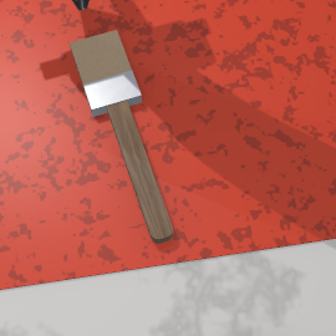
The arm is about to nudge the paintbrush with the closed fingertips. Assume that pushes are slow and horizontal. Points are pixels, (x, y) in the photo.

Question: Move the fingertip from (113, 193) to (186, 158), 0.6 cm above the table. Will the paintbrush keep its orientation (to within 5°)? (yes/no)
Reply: no
